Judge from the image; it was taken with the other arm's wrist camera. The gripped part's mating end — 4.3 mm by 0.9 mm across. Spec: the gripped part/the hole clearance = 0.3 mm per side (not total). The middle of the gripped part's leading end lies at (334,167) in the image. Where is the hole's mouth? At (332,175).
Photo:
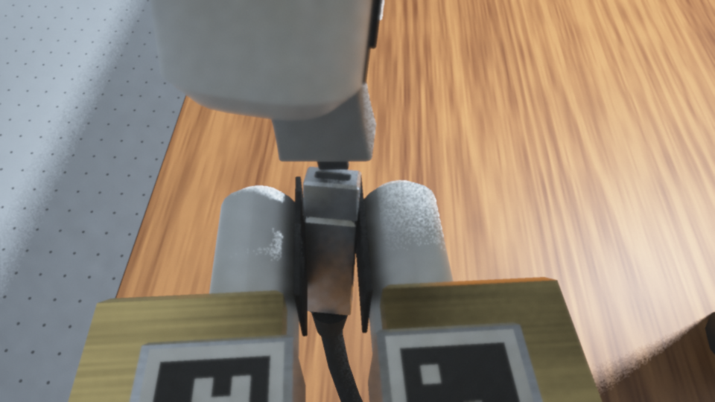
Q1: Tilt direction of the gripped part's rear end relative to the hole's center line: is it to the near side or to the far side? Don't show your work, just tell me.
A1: near side
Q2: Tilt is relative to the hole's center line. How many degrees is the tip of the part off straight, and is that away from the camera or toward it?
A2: 12°, away from the camera
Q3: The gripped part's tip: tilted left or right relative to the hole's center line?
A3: right
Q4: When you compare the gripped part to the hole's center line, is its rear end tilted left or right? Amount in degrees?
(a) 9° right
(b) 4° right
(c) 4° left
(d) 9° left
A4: d
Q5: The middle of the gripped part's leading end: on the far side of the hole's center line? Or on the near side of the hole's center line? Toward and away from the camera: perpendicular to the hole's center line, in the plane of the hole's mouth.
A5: far side
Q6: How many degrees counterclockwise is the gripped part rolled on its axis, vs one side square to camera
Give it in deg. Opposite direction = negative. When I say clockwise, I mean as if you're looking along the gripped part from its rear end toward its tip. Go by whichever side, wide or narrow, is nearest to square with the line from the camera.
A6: -17
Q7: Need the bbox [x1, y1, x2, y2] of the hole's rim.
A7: [315, 171, 350, 180]
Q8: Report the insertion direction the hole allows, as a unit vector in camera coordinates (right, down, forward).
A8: [-0.04, 0.78, 0.62]
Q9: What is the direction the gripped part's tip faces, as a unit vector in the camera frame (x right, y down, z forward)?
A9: [0.12, 0.64, 0.76]
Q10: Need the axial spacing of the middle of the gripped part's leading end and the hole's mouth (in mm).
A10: 0.5
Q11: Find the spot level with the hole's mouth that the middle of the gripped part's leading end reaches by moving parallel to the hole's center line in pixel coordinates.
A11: (334,170)
